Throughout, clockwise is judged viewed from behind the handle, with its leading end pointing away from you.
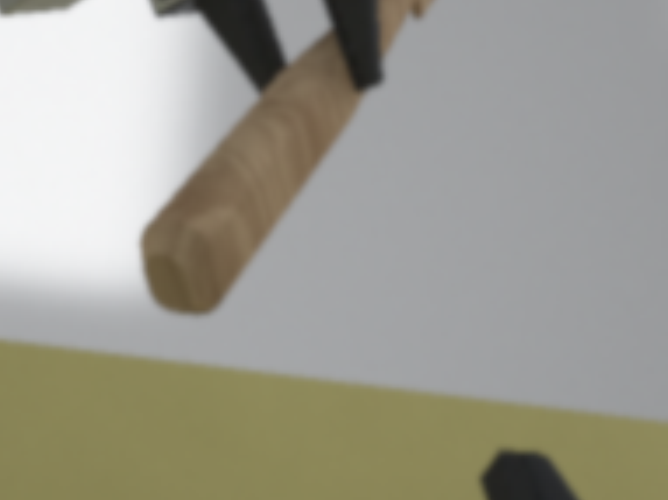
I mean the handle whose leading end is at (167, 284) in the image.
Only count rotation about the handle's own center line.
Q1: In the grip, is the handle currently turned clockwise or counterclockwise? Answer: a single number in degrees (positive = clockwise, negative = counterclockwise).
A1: -17
